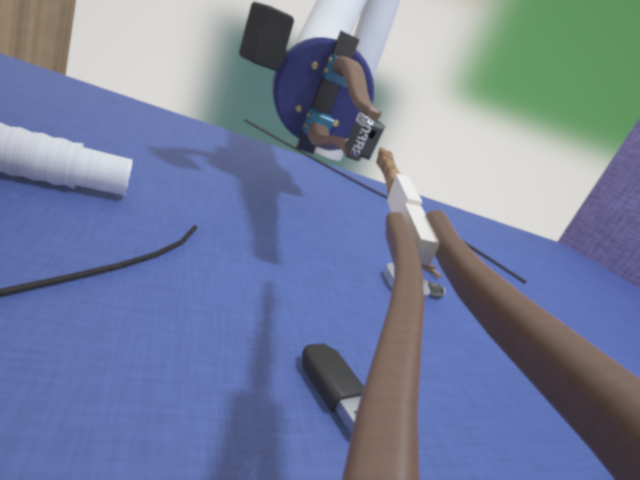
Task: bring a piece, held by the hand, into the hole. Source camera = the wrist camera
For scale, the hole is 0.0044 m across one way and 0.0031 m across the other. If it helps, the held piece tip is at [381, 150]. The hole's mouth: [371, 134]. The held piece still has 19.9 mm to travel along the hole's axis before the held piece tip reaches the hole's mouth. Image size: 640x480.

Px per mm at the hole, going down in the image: 2.1
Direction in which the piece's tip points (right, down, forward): [0.01, -0.48, 0.88]
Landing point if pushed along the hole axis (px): [369, 139]
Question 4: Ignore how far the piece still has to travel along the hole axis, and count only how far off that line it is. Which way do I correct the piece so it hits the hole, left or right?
right
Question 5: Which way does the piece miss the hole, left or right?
left
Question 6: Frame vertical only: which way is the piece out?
Toward the bottom
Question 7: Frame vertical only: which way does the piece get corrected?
Toward the top
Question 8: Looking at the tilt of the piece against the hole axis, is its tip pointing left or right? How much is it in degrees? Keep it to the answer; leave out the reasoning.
9° right
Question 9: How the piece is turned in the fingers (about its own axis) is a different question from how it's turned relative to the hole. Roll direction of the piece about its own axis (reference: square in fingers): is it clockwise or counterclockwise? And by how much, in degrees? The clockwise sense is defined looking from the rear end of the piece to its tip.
Unclear from this view: somewhere between 29° clockwise and 2° counterclockwise. A closer look or another angle would help.
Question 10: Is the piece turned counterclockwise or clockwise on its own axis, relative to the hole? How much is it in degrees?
Unclear from this view: somewhere between 11° clockwise and 20° counterclockwise. A closer look or another angle would help.
